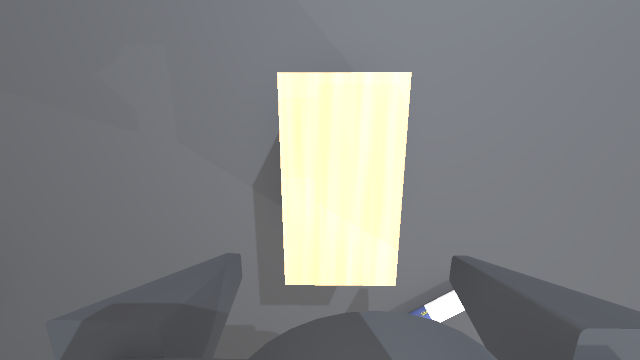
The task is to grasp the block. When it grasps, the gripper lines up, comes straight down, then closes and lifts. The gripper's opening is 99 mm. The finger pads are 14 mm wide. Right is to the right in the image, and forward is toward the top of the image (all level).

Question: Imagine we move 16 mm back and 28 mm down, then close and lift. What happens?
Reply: It's held firmly, and lifts cleanly.

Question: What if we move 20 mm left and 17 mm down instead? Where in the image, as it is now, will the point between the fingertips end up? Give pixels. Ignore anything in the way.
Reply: [305, 249]

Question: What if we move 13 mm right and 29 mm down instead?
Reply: [363, 239]

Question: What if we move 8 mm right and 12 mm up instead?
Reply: [366, 283]

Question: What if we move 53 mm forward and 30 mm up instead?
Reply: [356, 168]

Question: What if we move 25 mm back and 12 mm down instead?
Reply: [342, 295]

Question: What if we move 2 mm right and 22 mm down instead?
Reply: [345, 245]

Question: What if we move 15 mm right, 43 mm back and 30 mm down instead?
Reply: [364, 302]
